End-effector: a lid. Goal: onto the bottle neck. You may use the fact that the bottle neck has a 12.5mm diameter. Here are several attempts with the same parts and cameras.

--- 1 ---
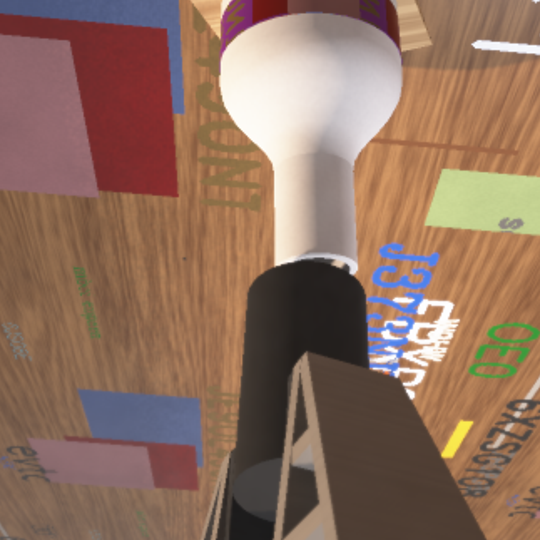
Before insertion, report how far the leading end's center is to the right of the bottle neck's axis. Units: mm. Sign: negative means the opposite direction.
-2
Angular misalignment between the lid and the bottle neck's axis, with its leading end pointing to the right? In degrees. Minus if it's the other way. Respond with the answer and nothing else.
2
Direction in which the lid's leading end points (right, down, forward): [0.01, -0.71, 0.70]

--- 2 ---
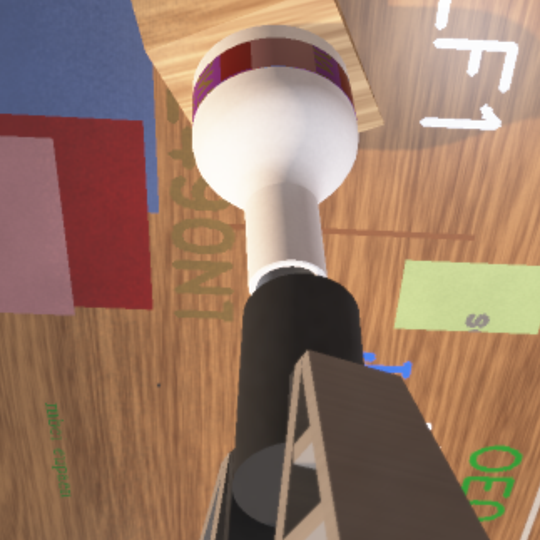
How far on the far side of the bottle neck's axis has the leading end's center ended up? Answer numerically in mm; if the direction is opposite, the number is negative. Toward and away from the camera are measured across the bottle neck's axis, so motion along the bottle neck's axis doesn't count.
-1
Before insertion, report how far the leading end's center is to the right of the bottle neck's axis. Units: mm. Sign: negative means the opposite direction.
2
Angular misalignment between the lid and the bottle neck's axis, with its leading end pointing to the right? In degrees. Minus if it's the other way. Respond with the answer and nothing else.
3
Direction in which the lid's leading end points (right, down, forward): [-0.01, -0.60, 0.80]

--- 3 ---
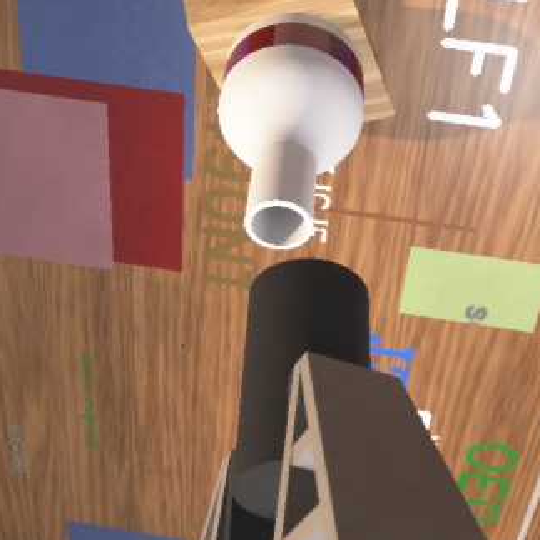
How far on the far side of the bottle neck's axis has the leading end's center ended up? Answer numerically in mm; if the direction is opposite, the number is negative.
-14
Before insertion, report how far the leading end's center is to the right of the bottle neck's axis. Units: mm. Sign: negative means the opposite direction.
6
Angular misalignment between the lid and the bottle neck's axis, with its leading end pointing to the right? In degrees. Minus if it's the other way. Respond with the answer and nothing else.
-2
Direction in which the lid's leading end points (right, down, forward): [0.03, -0.74, 0.67]

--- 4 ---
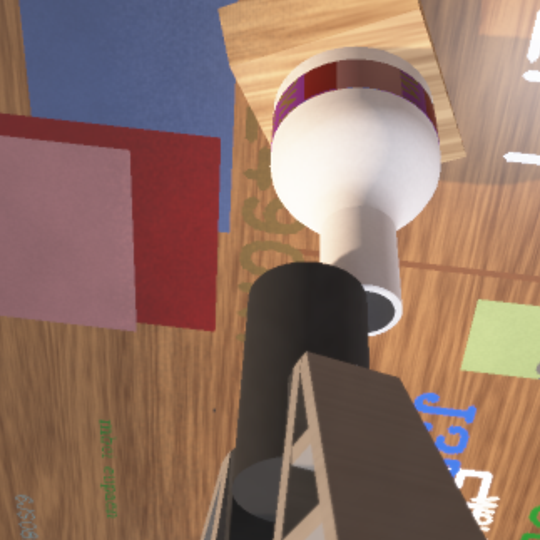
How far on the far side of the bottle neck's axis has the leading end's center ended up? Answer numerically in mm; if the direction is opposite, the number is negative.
-3
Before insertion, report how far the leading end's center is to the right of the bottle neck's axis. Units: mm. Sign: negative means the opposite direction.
-8
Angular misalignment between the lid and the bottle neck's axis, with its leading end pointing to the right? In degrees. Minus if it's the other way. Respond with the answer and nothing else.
0
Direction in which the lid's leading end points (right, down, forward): [0.02, -0.71, 0.70]

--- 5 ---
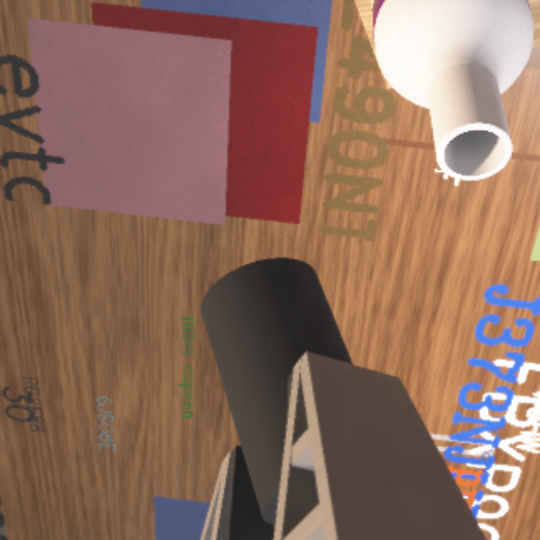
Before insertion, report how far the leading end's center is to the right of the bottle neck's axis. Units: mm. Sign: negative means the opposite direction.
-34
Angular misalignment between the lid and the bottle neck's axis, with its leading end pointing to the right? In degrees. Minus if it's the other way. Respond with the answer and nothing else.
-18
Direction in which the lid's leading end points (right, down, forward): [-0.31, -0.77, 0.56]

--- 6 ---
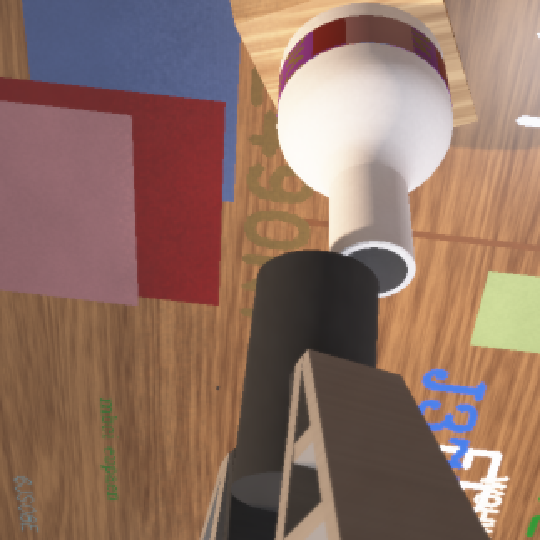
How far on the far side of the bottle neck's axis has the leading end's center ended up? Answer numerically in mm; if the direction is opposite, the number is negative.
0
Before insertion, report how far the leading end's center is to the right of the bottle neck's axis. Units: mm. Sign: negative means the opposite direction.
-8
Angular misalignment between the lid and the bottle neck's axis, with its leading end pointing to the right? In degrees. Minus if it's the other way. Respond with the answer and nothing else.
4
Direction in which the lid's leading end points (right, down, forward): [0.08, -0.83, 0.56]

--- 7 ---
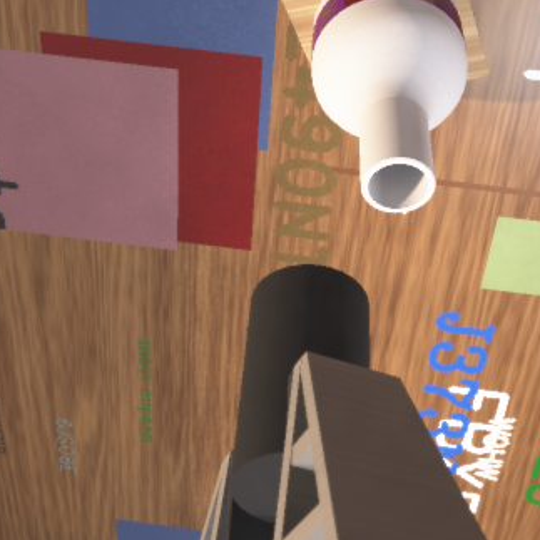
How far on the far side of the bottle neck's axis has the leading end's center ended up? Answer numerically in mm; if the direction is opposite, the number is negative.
1
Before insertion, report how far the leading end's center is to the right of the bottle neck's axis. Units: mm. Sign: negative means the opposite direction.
-14
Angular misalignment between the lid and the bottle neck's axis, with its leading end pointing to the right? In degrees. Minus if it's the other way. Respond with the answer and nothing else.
1
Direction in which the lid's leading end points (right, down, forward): [0.04, -0.68, 0.73]
